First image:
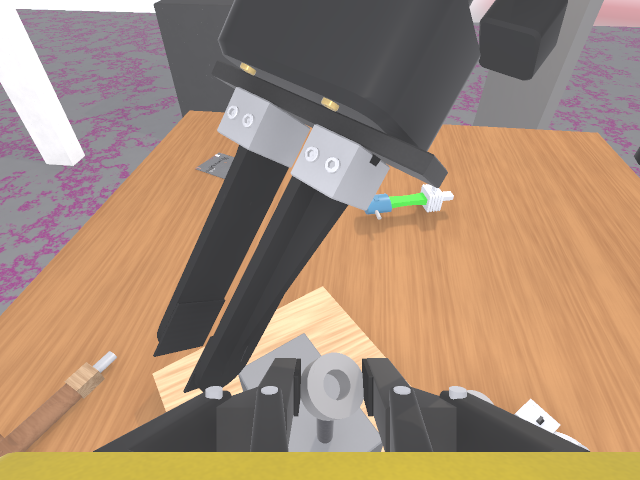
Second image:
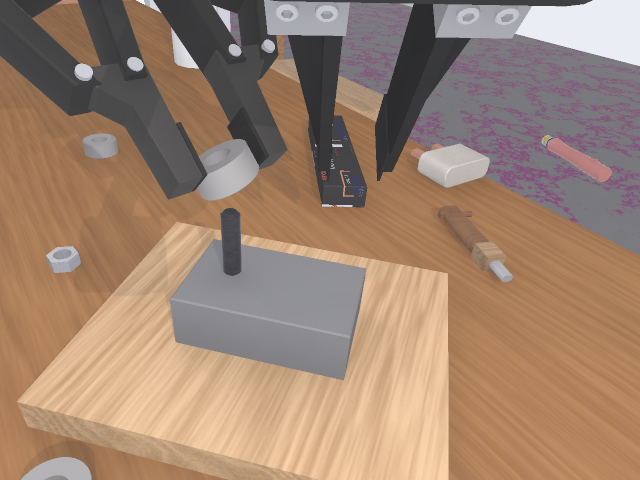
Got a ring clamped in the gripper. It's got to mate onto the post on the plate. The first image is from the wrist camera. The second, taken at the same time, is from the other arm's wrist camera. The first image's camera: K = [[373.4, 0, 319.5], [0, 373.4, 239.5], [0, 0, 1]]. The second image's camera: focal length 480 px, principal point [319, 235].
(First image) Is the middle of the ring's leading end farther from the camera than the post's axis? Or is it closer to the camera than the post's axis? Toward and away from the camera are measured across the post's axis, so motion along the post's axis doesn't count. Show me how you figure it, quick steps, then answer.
The first image: leading end at [327, 388], post at [325, 408]
The second image: leading end at [230, 181], post at [230, 211]
Let g be the gap along the axis, d the offset away from the first image's camera, and s the offset to the right in the first image
s ≈ 0.4 mm
In the first image it looks 6.8 mm out along the axis: 0.4 g + 0.92 d = 6.8
In the second image it looks 10.2 mm out along the axis: 0.85 g - 0.45 d - 0.28 s = 10.2
Solving: g = 13.0 mm, d = 1.7 mm
Final answer: farther
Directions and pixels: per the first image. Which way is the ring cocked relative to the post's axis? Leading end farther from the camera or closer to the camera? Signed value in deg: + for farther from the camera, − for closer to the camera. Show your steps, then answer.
Leading end at [327, 388]
10 mm back along its center line: [337, 384]
If it were straight, that would be at [327, 375]
The difference has a component of 7.6 px closer to the camera
At about 2.68 px/mm, that's 7.6 / 2.68 = 2.8 mm
Its back end leans asin(2.8 / 10) = 16° that way, so its leading end points farther from the camera
Final answer: 16
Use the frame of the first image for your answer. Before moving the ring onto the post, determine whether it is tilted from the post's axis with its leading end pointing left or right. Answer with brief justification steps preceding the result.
Leading end at [327, 388]
10 mm back along its center line: [337, 384]
If it were straight, that would be at [327, 375]
The difference has a component of 9.9 px right
At about 2.83 px/mm, that's 9.9 / 2.83 = 3.5 mm
Its back end leans asin(3.5 / 10) = 20° that way, so its leading end points left
Final answer: left
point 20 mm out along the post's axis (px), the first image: [326, 383]
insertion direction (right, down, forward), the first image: [0.00, 0.74, 0.67]
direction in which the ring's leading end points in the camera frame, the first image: [-0.34, 0.46, 0.82]
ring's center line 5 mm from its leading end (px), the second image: [223, 169]
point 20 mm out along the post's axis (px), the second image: [228, 160]
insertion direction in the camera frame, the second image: [-0.07, 0.82, 0.56]
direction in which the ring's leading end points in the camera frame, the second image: [0.38, 0.75, 0.54]
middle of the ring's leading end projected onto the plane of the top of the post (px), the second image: [231, 213]
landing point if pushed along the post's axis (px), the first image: [326, 403]
